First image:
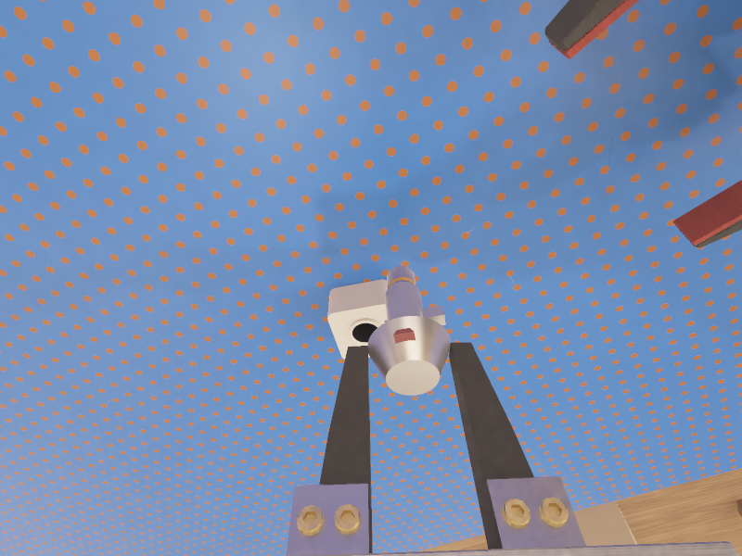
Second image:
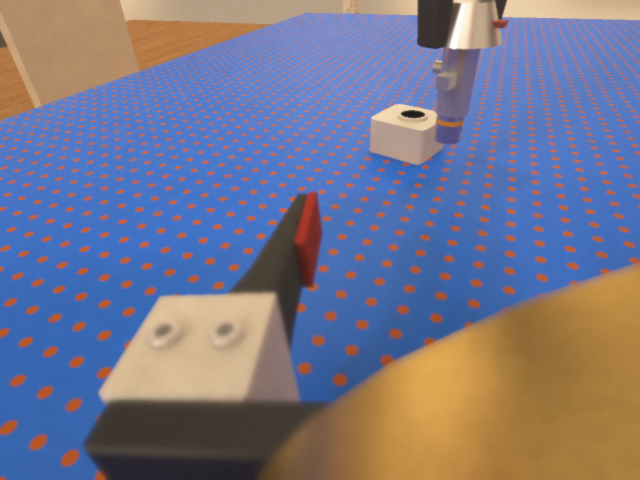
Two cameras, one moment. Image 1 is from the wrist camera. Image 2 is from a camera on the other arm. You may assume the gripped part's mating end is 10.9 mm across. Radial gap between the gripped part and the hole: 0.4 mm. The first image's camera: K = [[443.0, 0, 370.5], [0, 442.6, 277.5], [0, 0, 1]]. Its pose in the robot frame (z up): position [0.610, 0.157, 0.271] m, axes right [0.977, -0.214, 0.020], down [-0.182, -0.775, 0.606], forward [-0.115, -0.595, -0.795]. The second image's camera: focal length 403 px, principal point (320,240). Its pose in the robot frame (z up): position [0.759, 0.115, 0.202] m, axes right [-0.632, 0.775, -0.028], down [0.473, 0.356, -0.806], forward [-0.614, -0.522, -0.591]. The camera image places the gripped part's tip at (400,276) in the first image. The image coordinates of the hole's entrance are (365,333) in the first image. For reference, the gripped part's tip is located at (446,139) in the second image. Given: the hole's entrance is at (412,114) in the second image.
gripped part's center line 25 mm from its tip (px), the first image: (405,320)
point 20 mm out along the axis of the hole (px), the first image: (366,368)
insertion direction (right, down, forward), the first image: [-0.02, -0.61, 0.80]
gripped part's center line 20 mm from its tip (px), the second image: (454,90)
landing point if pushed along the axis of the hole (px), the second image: (446,139)
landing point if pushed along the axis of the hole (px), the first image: (400,276)
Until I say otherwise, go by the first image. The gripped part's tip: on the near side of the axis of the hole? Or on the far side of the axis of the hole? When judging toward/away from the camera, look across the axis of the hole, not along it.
near side
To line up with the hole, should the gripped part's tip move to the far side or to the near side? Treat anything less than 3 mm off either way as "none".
far side
